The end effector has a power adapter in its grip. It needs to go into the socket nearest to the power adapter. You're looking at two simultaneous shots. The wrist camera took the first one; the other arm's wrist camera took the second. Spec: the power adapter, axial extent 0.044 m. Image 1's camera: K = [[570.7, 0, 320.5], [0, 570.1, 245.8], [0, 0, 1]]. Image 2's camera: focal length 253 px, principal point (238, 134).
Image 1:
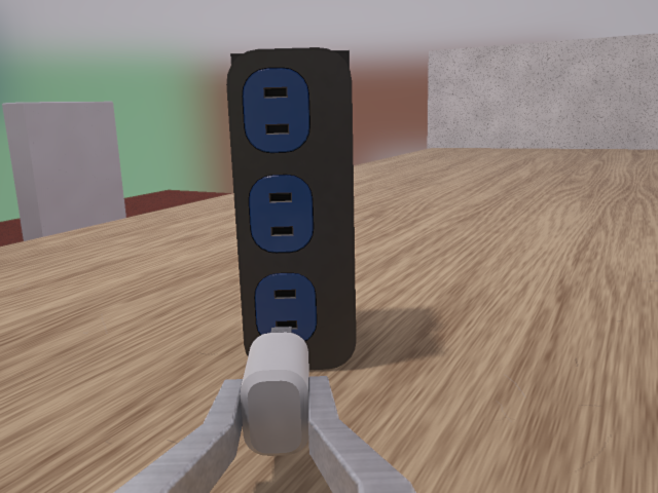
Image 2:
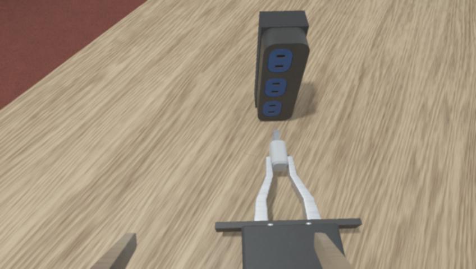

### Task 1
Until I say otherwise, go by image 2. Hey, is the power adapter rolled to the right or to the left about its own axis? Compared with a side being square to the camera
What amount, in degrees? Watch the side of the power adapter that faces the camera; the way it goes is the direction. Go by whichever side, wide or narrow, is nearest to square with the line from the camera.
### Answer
Hard to tell from this view: somewhere between 9 deg left and 24 deg right. I'd look again from closer, or from another side.

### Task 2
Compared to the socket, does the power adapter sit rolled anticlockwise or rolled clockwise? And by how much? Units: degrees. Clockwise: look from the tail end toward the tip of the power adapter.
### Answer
0 deg

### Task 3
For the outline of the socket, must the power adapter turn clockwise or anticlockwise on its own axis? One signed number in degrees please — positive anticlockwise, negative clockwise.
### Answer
0
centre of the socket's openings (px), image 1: (285, 309)
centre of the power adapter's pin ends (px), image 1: (282, 347)
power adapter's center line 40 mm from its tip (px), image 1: (275, 410)
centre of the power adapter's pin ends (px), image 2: (275, 133)
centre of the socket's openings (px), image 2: (272, 109)
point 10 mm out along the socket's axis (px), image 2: (272, 115)
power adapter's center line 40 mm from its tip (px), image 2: (279, 164)
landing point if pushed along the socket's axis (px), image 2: (272, 109)
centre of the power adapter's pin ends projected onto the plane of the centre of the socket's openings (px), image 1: (286, 309)
